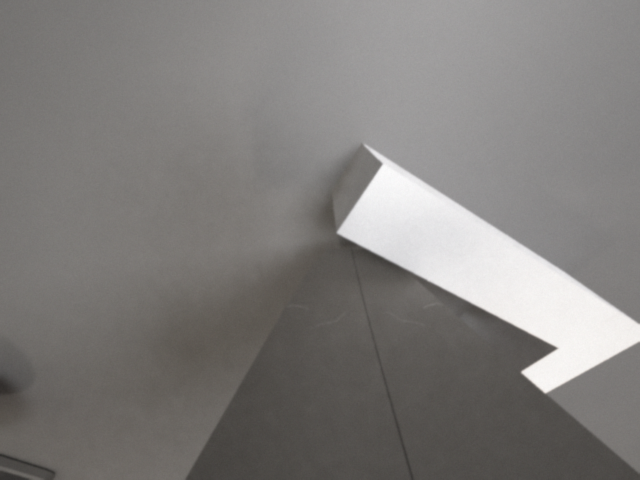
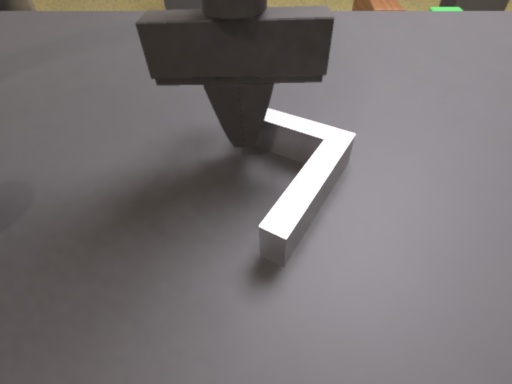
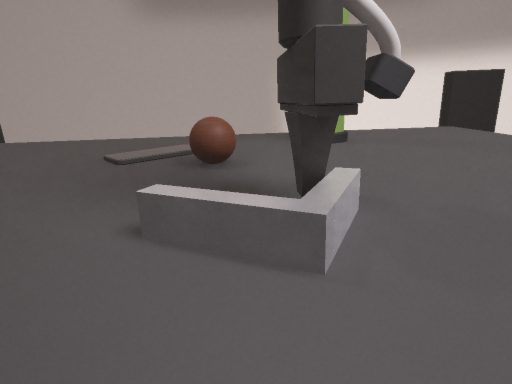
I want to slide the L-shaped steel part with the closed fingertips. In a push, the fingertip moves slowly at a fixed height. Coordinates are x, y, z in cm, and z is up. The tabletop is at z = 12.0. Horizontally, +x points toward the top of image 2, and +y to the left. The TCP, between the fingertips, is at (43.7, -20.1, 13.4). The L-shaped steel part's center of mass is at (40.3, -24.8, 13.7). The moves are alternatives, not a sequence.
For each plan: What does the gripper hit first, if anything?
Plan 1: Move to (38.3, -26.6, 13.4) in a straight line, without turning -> The L-shaped steel part
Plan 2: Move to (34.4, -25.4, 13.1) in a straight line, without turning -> The L-shaped steel part
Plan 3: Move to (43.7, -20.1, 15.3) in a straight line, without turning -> Nothing
